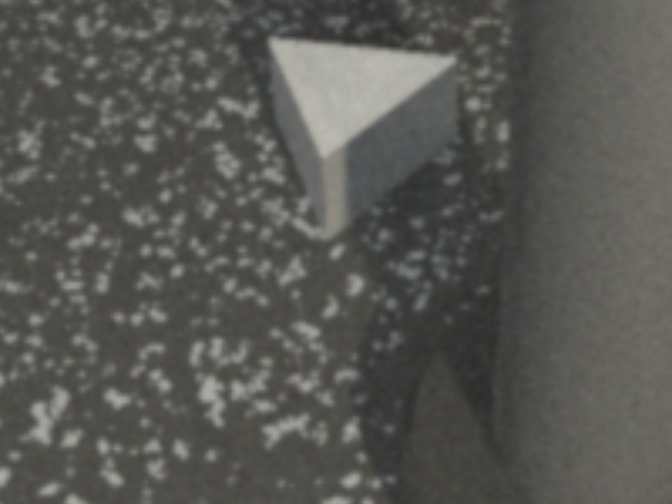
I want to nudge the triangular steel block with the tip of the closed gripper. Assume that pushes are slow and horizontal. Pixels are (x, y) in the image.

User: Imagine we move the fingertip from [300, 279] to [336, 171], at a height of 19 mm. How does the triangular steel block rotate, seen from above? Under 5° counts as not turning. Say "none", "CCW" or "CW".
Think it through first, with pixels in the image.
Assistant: In the image, it goes mostly up.
The center of mass is at [351, 122]. Projected to the push's height, it's at [351, 116].
The push's line passes through the center of mass.
Pushing up, through the center of mass, slides it with almost no turn.
Answer: none
